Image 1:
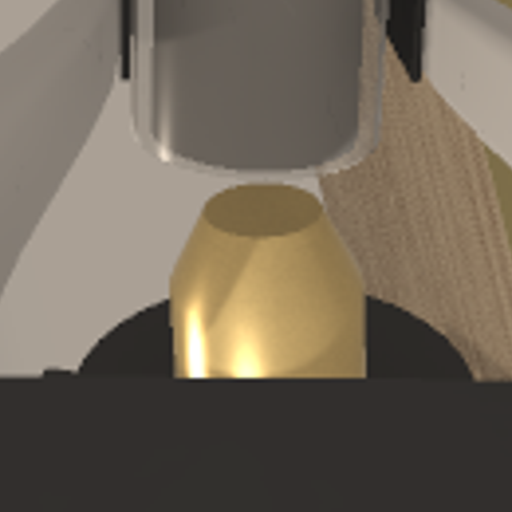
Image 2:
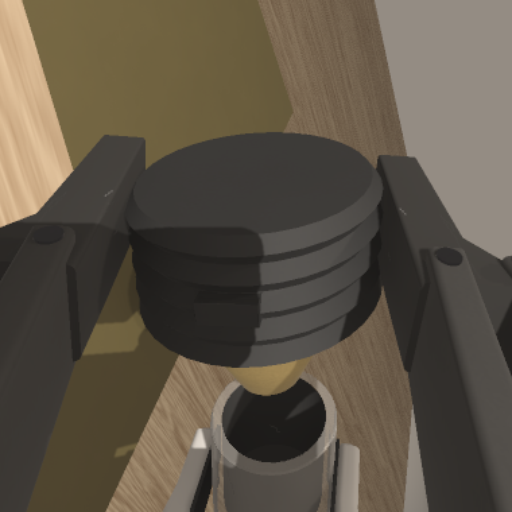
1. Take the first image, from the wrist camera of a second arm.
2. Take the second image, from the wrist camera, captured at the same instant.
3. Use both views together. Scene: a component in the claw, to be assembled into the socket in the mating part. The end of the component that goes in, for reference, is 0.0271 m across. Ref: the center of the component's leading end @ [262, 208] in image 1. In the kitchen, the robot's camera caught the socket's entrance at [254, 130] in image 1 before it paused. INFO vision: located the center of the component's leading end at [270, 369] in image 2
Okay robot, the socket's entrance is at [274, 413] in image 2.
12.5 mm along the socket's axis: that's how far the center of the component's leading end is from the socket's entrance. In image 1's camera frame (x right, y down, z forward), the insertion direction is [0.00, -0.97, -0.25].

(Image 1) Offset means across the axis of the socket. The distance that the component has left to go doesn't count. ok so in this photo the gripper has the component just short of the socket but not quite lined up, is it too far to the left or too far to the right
too far to the right
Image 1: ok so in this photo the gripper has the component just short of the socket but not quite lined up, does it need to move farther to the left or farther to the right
farther to the left
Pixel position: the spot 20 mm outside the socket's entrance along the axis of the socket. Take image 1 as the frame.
[250, 266]
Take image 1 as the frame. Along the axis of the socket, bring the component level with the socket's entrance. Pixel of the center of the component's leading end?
[265, 124]
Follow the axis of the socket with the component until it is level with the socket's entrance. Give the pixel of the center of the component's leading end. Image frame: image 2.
[269, 406]
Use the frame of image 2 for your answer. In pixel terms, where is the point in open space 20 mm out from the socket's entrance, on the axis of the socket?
[275, 354]
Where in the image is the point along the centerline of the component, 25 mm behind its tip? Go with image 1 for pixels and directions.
[269, 367]
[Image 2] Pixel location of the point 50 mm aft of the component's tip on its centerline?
[257, 196]
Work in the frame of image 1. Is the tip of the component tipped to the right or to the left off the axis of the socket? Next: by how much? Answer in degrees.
Left, 4°
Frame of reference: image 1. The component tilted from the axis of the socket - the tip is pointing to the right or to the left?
Left
